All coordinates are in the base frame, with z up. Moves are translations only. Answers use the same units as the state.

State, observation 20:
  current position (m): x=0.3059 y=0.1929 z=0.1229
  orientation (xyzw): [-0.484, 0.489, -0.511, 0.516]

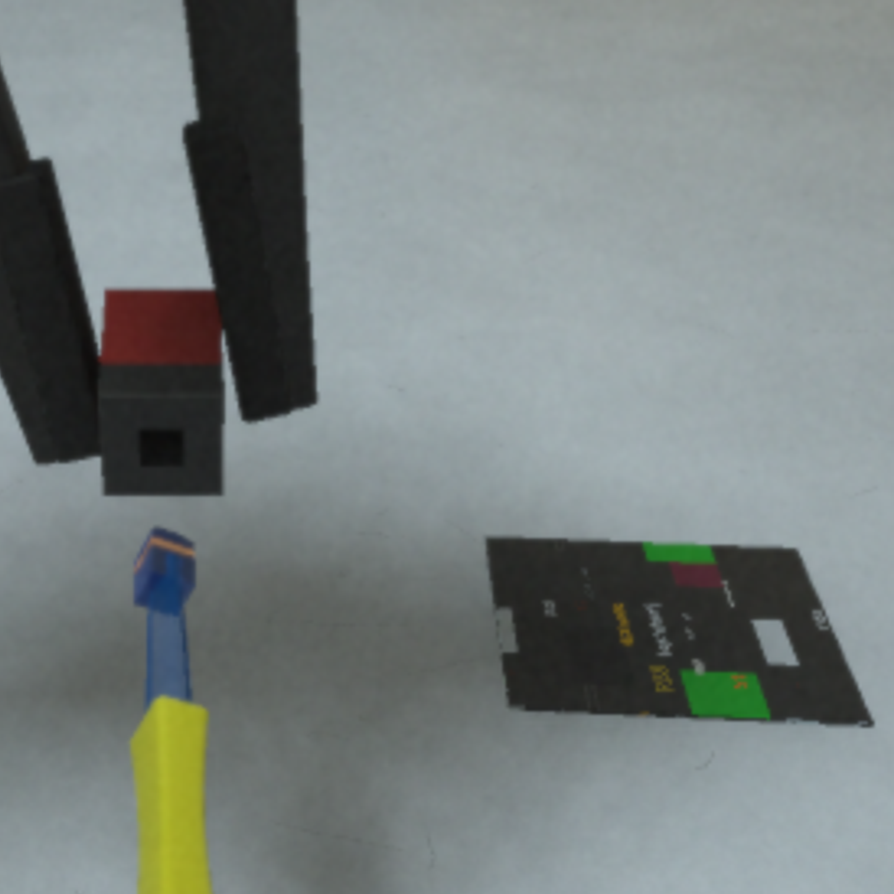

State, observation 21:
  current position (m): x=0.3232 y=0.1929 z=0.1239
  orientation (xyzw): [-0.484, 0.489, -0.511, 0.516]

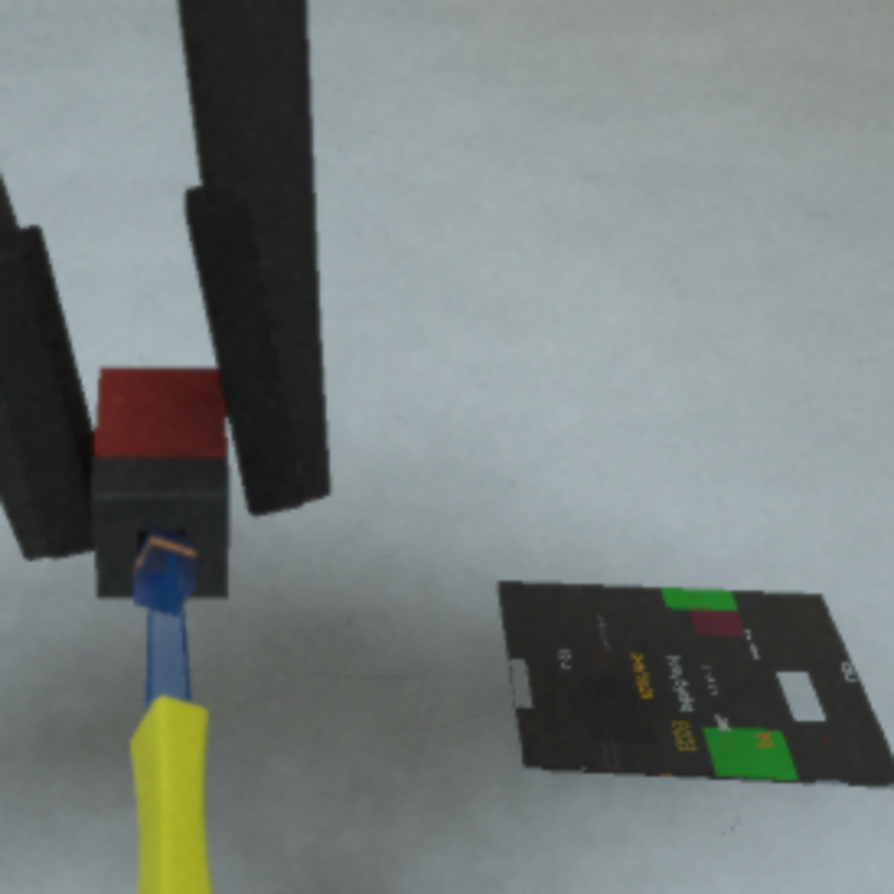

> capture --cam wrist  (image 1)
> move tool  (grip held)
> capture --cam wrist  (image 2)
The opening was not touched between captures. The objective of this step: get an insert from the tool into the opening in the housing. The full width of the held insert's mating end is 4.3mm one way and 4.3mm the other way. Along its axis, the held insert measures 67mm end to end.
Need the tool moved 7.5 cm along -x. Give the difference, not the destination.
x=-0.0750 y=0.0000 z=0.0000
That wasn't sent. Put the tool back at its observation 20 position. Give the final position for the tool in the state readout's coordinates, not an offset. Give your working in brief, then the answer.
Now at x=0.3232 y=0.1929 z=0.1239
Move by x=-0.0173 y=0.0000 z=-0.0010
x: 0.3232 - 0.0173 = 0.3059
y: 0.1929 + 0.0000 = 0.1929
z: 0.1239 - 0.0010 = 0.1229
So: x=0.3059 y=0.1929 z=0.1229
